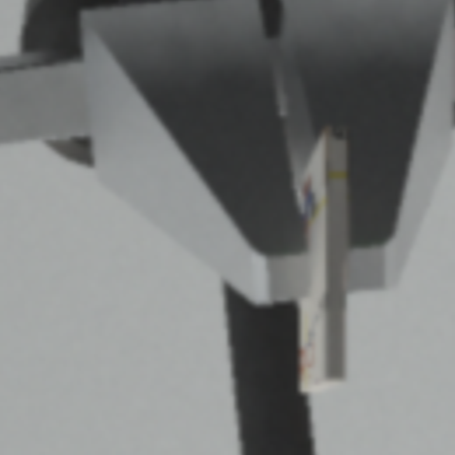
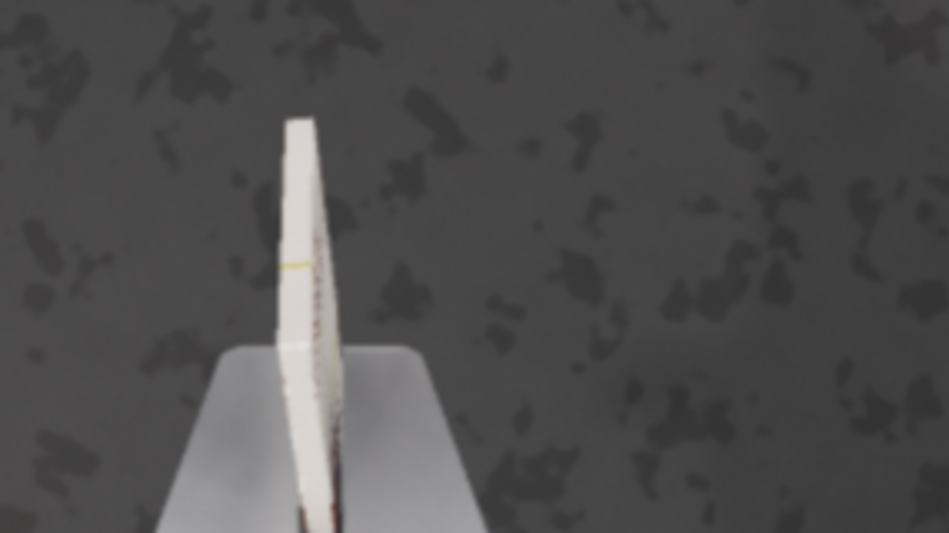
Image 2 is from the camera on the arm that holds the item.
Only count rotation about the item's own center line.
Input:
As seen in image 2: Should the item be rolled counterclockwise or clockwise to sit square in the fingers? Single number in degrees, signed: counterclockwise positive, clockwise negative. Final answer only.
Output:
-6.1
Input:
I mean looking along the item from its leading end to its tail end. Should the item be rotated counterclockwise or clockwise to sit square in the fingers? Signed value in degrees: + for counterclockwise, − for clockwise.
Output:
6.1
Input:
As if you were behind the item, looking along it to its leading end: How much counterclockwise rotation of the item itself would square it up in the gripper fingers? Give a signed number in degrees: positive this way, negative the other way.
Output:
-6.1
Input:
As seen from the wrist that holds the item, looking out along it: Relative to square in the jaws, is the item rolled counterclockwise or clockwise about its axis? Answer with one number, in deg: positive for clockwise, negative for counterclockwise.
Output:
-6.1
